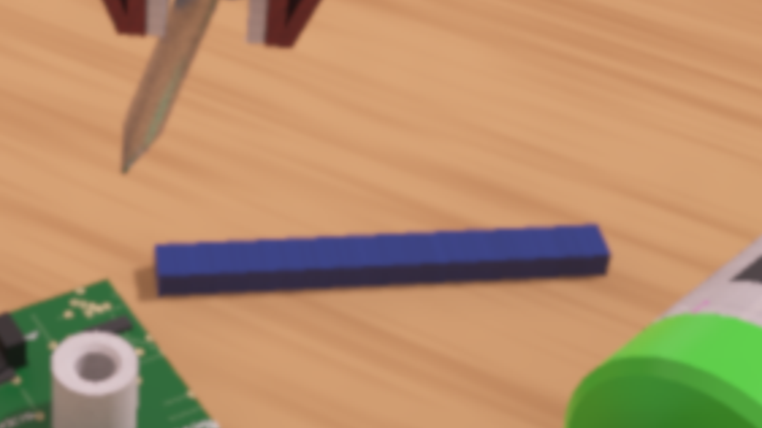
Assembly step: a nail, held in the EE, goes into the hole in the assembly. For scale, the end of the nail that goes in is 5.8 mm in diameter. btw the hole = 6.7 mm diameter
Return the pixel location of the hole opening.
[94, 362]
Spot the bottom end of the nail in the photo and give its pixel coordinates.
[122, 172]
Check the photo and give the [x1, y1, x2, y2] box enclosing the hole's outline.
[73, 347, 116, 378]
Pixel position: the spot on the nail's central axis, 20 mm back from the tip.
[168, 65]
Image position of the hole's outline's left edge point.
[73, 362]
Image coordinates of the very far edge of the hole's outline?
[95, 347]
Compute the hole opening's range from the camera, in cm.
27.5 cm
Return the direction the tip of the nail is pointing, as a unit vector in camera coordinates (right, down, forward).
[-0.31, 0.76, 0.57]
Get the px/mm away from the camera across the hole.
4.6
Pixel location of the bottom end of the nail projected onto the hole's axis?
[96, 166]
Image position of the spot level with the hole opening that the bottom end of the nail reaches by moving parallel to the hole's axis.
[118, 369]
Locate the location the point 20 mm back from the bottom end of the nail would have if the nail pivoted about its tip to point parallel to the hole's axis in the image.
[125, 59]
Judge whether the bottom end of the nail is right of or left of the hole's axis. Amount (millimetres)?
3.7 mm right
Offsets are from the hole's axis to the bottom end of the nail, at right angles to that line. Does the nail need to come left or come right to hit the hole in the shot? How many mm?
Left, 3.7 mm
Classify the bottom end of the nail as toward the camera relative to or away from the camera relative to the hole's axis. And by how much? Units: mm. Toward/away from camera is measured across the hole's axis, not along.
1.4 mm toward
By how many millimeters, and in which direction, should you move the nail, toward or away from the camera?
1.4 mm away from the camera
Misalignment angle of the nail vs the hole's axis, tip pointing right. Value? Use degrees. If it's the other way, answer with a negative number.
-17
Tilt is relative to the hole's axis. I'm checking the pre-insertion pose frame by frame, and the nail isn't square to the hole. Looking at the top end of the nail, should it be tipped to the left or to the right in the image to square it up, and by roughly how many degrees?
To the left, about 17°
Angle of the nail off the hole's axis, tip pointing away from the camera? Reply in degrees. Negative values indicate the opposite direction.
0
